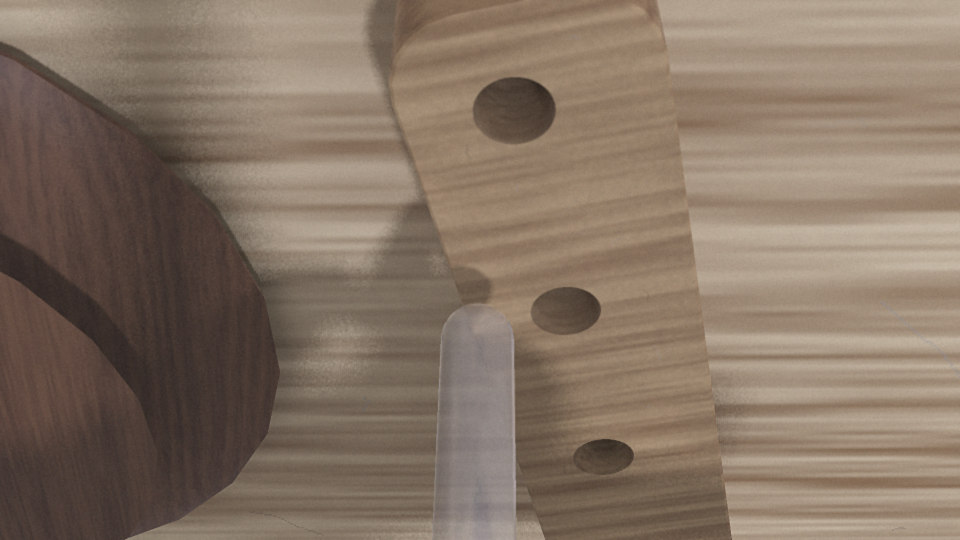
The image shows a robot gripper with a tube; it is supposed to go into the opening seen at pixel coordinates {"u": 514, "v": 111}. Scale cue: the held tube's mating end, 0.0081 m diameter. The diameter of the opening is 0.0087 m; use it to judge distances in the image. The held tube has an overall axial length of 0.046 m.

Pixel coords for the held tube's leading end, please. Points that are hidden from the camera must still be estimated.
[477, 312]

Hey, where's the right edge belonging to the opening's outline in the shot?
[555, 110]

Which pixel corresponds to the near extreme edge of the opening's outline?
[514, 76]

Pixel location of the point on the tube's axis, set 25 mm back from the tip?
[474, 507]

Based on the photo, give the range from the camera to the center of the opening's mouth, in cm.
11.7 cm

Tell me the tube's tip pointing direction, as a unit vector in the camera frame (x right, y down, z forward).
[0.01, -0.73, 0.68]

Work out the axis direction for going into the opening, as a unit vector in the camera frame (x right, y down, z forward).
[0.00, -0.70, 0.71]

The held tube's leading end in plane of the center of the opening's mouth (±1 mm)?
No

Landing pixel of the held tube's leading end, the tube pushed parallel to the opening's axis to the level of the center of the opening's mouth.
[478, 263]

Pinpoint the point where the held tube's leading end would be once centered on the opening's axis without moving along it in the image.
[515, 160]

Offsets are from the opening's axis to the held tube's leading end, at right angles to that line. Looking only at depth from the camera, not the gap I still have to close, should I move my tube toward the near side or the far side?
Toward the near side.

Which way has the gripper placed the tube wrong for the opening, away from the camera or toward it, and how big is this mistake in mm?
Away from the camera, 22.1 mm.

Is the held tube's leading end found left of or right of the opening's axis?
Left

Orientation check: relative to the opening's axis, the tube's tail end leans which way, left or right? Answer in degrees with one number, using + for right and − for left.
-0.5

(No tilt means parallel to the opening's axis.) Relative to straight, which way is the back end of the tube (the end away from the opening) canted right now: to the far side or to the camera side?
Far side

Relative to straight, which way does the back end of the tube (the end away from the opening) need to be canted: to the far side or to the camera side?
Camera side
